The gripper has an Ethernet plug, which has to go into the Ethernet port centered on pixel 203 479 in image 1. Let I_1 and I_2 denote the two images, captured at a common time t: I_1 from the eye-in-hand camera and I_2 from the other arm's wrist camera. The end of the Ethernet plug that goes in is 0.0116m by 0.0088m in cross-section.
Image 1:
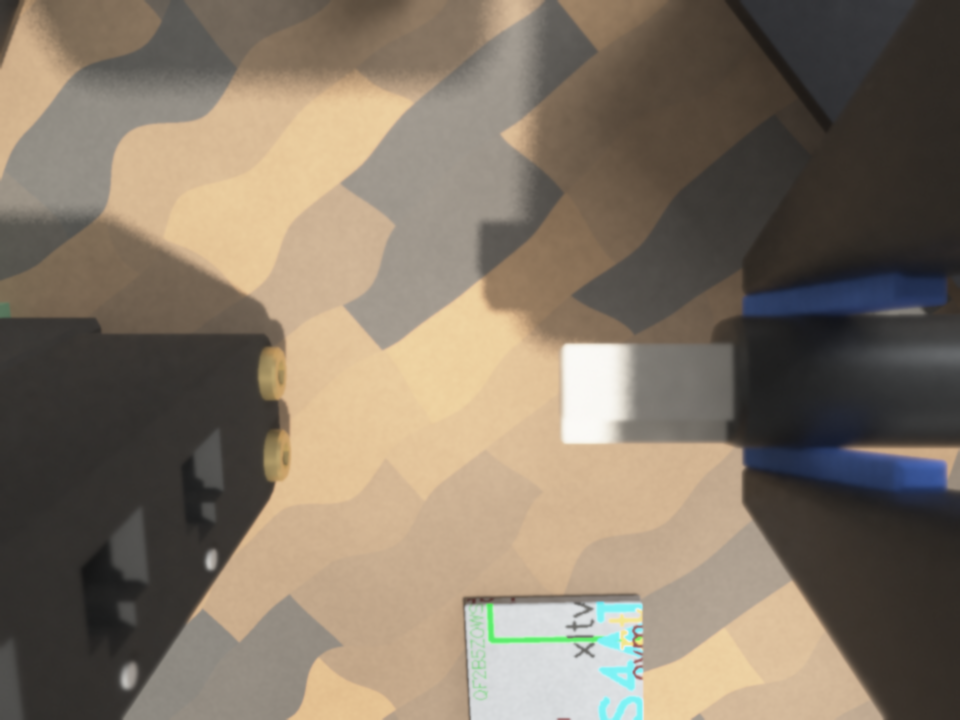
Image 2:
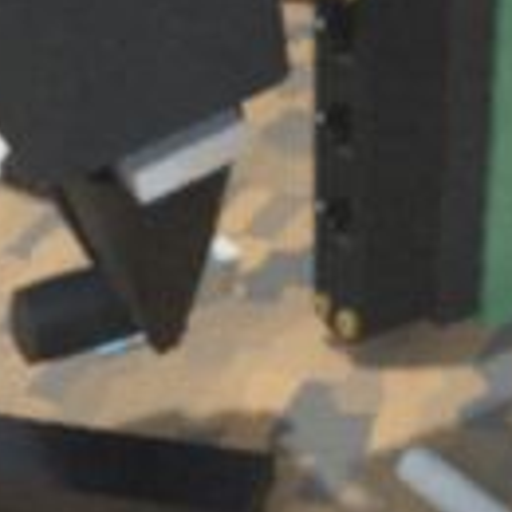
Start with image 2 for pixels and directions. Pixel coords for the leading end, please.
(231, 266)
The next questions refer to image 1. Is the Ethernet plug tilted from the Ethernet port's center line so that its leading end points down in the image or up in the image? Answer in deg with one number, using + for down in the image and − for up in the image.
0.3
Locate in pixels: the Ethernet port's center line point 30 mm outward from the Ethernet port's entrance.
(506, 481)
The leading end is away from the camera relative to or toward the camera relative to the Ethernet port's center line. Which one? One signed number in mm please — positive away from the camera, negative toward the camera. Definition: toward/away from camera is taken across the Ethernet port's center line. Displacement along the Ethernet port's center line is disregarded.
-5
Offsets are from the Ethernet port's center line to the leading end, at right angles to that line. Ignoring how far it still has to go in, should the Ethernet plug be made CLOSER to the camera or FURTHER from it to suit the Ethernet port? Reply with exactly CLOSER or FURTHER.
FURTHER
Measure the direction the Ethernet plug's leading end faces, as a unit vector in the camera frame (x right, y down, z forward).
[-1.00, 0.00, 0.05]
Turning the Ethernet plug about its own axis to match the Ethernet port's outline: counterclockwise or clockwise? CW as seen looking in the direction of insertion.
Counterclockwise
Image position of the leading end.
(560, 382)
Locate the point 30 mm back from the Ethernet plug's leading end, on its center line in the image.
(888, 381)
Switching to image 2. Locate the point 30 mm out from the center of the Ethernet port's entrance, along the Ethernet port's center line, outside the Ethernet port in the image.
(227, 250)
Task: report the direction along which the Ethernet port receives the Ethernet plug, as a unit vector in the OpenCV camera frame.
[0.76, -0.22, 0.61]
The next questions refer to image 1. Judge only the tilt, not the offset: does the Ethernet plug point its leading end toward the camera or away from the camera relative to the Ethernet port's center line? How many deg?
Toward, 0.1°
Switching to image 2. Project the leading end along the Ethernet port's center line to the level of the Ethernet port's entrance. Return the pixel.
(368, 226)
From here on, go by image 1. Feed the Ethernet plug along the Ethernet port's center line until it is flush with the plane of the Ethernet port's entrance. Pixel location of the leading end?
(188, 380)
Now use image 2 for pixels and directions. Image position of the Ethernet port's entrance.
(341, 218)
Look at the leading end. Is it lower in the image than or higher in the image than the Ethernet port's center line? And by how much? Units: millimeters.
Lower, 3 mm
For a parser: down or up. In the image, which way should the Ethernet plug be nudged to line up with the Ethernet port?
up
